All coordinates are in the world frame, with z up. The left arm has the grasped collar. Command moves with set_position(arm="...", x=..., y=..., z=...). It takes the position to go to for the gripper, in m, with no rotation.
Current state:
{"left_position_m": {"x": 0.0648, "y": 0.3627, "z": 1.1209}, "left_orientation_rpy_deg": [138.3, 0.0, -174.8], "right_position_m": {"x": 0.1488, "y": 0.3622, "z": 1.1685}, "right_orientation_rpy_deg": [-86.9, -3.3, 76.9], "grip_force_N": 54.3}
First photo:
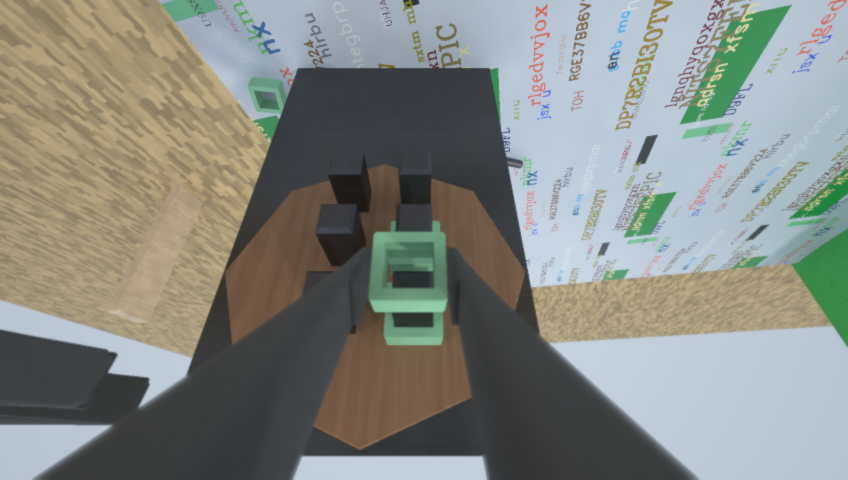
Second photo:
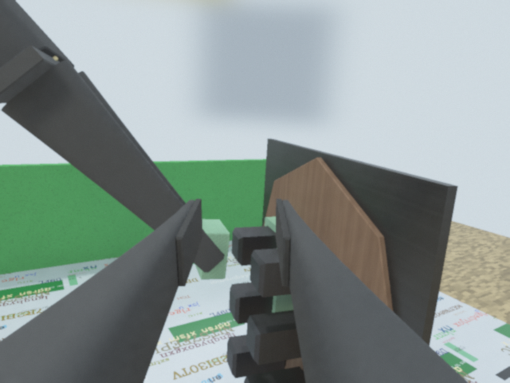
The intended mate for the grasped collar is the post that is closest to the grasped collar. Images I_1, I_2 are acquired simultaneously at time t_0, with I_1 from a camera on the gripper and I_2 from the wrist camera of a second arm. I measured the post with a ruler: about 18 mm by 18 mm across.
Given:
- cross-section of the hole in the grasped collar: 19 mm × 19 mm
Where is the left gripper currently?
{"x": 0.0648, "y": 0.3627, "z": 1.1209}
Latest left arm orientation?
[138.3, 0.0, -174.8]
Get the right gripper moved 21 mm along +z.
set_position(arm="right", x=0.1488, y=0.3622, z=1.1895)
